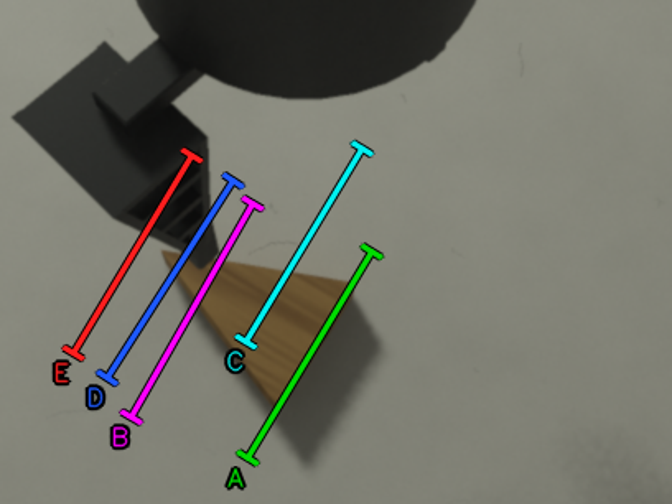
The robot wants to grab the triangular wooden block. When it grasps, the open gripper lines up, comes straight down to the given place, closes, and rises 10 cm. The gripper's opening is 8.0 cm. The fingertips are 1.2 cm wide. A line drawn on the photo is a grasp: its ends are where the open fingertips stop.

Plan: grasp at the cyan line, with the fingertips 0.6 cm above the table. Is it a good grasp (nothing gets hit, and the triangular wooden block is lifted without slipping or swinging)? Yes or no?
No
